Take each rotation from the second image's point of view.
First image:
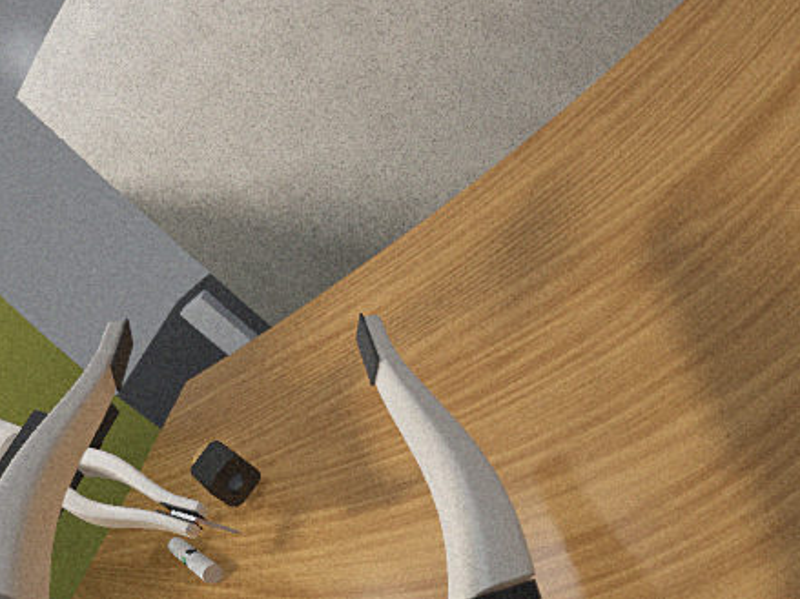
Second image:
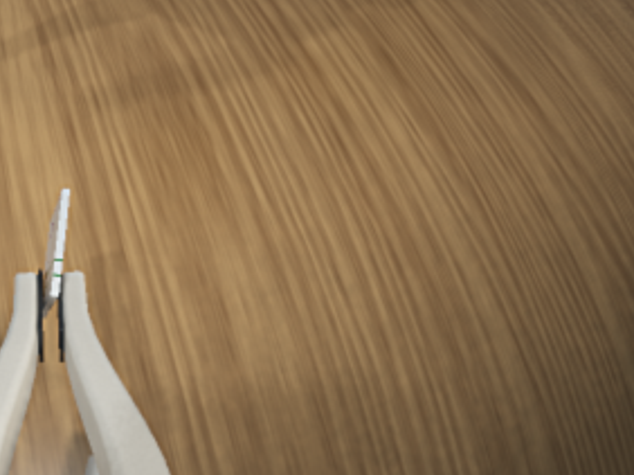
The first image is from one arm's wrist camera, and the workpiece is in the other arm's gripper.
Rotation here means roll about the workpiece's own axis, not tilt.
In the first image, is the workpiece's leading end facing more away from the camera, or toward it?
Toward
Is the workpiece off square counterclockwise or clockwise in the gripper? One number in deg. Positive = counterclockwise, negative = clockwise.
-9
